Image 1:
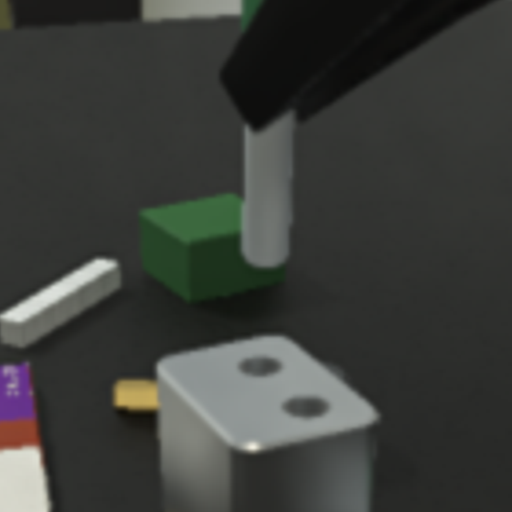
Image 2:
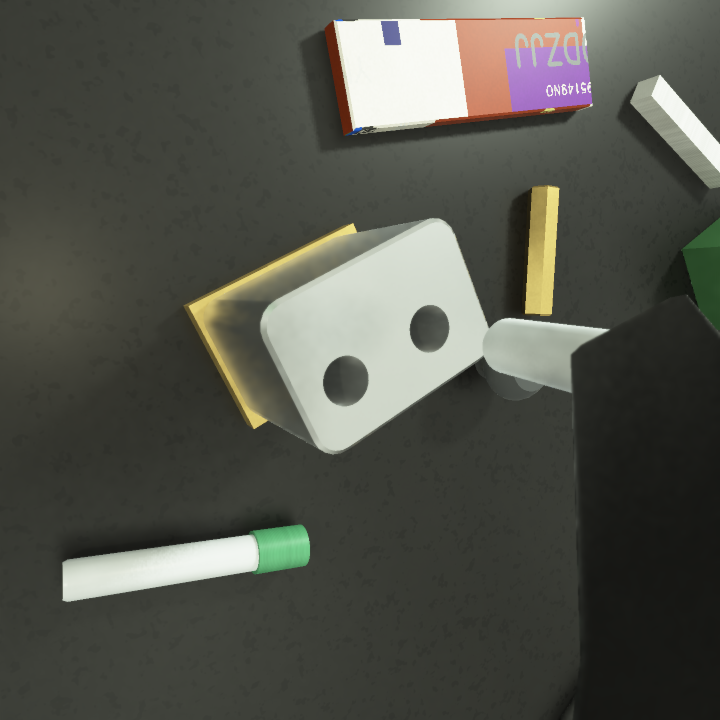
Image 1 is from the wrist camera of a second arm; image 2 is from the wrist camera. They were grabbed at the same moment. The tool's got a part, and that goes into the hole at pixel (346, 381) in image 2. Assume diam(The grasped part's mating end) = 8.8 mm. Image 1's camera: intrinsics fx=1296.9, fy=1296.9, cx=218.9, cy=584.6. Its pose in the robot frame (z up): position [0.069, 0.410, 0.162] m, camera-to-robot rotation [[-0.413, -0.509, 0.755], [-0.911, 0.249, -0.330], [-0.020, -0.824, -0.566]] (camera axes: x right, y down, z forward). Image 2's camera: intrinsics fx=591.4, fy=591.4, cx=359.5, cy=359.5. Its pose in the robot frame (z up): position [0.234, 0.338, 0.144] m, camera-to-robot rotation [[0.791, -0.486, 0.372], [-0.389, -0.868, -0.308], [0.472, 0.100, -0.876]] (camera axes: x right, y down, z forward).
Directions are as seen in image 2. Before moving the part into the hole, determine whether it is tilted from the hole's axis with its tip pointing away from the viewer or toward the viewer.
Away
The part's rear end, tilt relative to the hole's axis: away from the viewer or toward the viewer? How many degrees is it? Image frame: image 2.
Toward, 10 degrees
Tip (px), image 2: [504, 345]
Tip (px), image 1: [266, 256]
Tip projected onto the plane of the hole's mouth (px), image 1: [265, 372]
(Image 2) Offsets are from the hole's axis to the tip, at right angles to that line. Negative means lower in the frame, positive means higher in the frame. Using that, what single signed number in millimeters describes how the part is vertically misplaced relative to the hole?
+11.1 mm
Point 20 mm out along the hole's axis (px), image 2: [404, 397]
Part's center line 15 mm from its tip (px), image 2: [563, 356]
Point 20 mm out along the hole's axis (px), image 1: [308, 310]
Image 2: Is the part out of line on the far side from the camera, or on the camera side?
On the far side from the camera, 13.9 mm.
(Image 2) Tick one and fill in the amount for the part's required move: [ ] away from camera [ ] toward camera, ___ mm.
Toward camera, 13.9 mm
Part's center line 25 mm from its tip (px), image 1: [269, 134]
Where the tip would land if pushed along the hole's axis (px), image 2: [418, 335]
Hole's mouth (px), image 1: [306, 406]
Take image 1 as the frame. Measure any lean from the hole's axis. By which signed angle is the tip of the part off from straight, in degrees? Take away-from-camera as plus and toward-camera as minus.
+11°
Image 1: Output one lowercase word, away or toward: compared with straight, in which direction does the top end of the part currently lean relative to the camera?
toward
